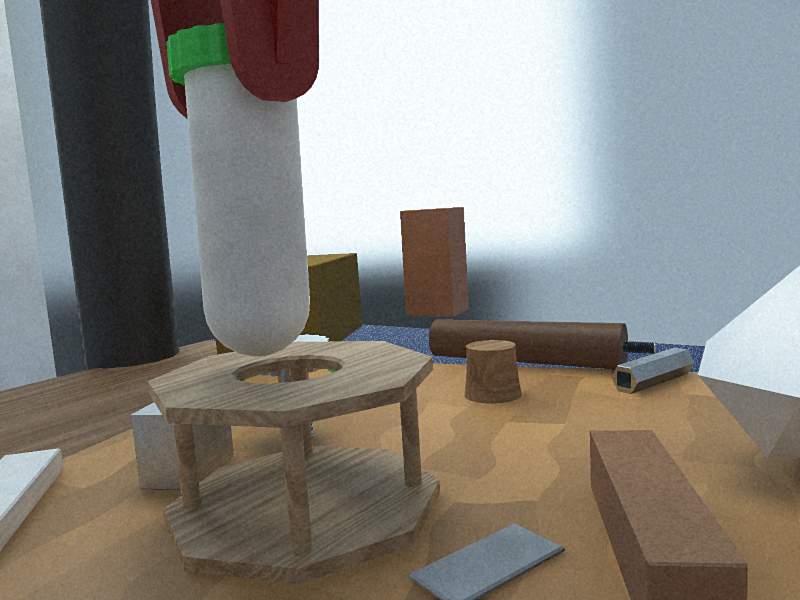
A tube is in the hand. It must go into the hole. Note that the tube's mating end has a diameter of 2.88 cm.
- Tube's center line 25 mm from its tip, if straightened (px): [252, 265]
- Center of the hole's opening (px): [289, 368]
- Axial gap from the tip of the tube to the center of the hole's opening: 0.005 m
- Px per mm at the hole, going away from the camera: 0.8
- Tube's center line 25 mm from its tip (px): [254, 264]
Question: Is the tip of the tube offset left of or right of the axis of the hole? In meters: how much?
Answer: 0.007 m left
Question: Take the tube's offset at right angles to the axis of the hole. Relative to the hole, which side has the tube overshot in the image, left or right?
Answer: Left
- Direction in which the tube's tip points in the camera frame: [0.05, 0.99, 0.11]
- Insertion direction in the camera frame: [0.06, 0.99, 0.14]
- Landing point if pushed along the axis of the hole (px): [262, 370]
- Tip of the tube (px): [261, 354]
